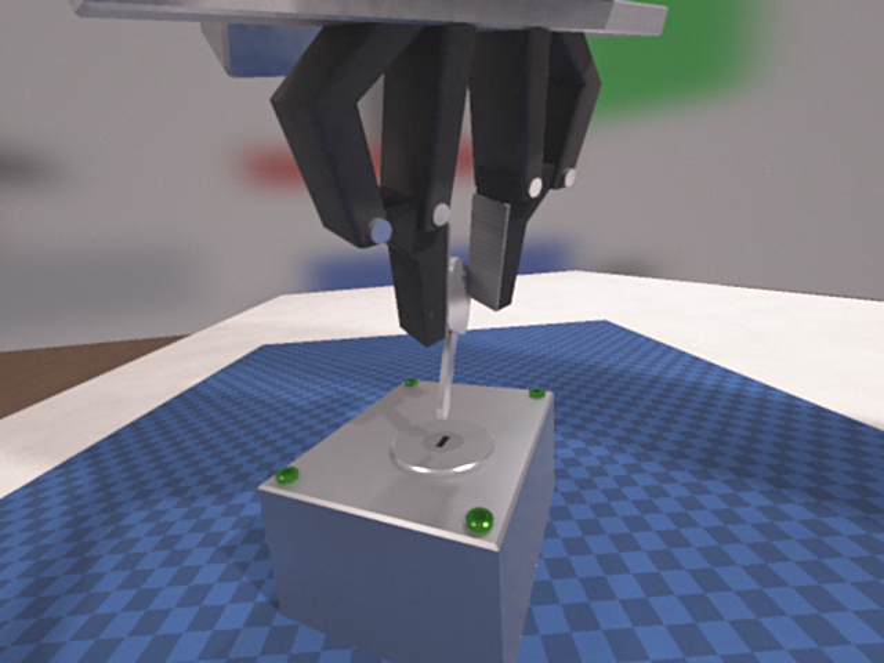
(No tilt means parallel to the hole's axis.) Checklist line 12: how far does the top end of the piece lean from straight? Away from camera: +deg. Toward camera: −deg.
18°
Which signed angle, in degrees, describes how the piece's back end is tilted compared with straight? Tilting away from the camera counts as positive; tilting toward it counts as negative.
+18°
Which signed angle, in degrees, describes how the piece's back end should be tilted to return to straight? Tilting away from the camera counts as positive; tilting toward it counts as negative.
-18°
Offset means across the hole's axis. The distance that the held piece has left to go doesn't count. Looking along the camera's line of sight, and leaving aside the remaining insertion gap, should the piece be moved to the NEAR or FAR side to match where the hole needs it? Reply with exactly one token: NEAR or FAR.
FAR
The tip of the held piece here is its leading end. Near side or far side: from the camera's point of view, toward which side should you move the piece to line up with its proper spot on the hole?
Far side
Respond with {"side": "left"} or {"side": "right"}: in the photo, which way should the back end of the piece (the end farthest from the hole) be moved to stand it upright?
{"side": "left"}
